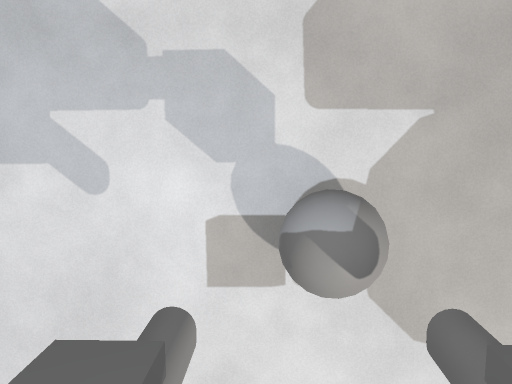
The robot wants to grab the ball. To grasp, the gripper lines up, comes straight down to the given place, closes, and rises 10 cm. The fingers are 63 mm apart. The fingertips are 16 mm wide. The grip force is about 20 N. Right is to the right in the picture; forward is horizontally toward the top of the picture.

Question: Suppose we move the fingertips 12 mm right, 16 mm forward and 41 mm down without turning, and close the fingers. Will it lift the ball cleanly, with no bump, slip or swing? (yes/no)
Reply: yes

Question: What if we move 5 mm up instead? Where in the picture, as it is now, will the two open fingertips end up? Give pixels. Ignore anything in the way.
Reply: [194, 340] and [431, 343]

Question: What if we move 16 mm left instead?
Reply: [141, 329] and [364, 332]

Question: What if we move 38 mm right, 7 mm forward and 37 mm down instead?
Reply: [318, 267] and [493, 267]

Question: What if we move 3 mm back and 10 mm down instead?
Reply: [204, 323] and [410, 325]

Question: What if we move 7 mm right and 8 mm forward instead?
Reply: [223, 303] and [453, 305]
